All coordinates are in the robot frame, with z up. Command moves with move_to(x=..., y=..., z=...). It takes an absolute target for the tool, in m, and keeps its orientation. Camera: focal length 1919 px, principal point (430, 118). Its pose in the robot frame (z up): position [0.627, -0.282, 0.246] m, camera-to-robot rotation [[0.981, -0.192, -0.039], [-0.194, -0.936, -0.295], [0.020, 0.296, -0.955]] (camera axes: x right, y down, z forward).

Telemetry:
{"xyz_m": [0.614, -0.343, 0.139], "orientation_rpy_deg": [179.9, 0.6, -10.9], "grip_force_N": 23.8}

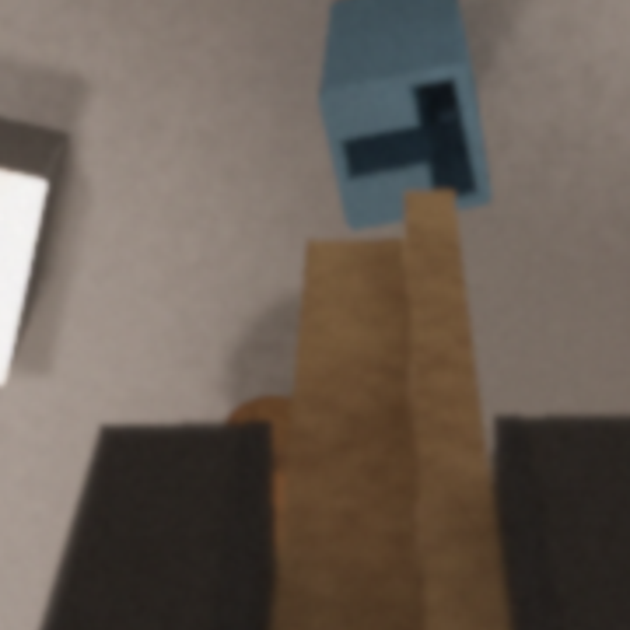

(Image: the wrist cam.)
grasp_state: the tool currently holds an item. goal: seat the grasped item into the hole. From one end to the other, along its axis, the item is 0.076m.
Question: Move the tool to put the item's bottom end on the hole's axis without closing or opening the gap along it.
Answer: move_to(x=0.616, y=-0.346, z=0.139)
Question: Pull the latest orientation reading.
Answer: [179.9, 0.6, -10.9]
